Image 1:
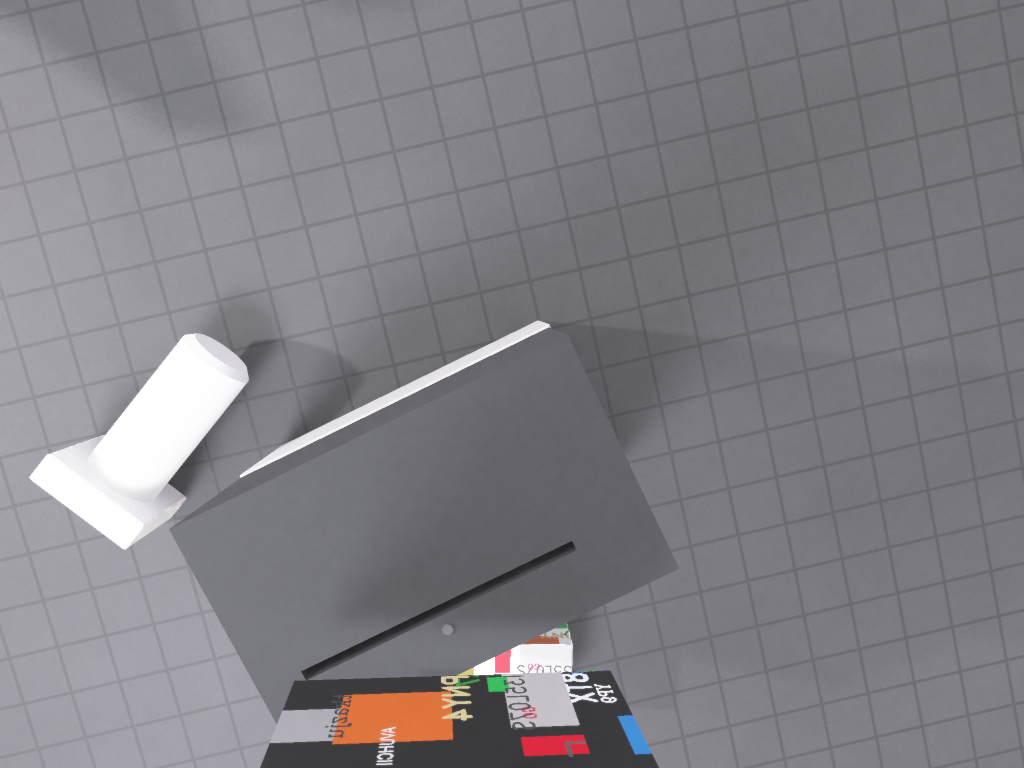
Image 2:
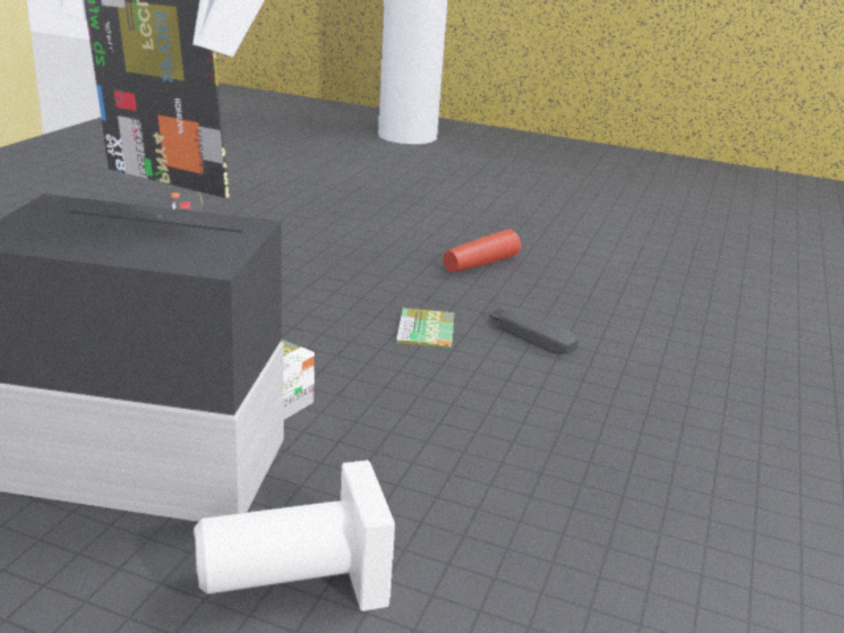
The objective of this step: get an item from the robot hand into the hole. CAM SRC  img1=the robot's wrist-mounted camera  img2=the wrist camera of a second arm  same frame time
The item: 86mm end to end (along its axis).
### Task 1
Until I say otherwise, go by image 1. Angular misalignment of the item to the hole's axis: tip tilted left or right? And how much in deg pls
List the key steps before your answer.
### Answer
Tip at (455, 677)
20 mm back along its center line: (458, 737)
If it were straight, that would be at (450, 741)
The difference has a component of 7.9 px right
At about 6.82 px/mm, that's 7.9 / 6.82 = 1.2 mm
Its back end leans asin(1.2 / 20) = 3° that way, so its tip points left
Answer: left, 3°
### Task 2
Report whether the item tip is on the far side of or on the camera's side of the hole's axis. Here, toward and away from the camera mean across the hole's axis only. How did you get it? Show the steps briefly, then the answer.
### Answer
Image 1: tip at (455, 677), hole at (438, 610)
Image 2: tip at (165, 183), hole at (154, 221)
Let g be the gap along the axis, d the offset away from image 1's camera, and s the offset to the right in image 1
s ≈ 4.2 mm
In image 1 it looks 10.5 mm out along the axis: 0.37 g + 0.93 d - 0.03 s = 10.5
In image 2 it looks 11.7 mm out along the axis: 0.94 g + 0.19 d + 0.29 s = 11.7
Solving: g = 9.6 mm, d = 7.6 mm
Answer: far side
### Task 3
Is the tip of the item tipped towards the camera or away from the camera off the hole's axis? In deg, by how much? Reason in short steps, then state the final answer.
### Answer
Tip at (455, 677)
20 mm back along its center line: (458, 737)
If it were straight, that would be at (450, 741)
The difference has a component of 4.1 px towards the camera
At about 6.48 px/mm, that's 4.1 / 6.48 = 0.6 mm
Its back end leans asin(0.6 / 20) = 2° that way, so its tip points away from the camera
Answer: away, 2°
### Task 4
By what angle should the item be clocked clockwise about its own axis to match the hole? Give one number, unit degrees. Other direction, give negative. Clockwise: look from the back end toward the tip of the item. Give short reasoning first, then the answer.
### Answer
Across its tip, its midline runs from (302, 682) to (602, 672)
Matched to the hole, that would run from (319, 746) to (588, 609)
So it's rolled about 26° clockwise
Answer: -26
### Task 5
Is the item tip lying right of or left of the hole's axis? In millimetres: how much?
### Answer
right, 4.2 mm
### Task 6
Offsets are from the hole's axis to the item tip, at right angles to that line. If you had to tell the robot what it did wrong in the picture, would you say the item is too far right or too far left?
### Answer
I'd say it's too far right.
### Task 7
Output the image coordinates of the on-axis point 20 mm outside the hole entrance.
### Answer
(431, 659)
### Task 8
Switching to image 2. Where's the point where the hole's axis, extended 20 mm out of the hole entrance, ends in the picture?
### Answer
(150, 157)
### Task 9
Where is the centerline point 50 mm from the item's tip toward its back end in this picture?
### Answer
(145, 13)
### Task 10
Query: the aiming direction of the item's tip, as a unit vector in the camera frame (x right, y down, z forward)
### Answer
[0.00, 0.91, 0.42]
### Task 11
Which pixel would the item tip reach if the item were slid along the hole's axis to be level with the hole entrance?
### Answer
(167, 212)
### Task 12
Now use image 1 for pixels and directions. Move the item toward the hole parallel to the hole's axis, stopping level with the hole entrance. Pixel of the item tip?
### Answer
(457, 652)
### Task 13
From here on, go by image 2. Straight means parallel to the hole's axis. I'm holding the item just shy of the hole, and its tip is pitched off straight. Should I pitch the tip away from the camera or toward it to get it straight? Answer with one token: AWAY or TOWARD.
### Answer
AWAY
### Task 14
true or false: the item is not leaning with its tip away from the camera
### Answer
true
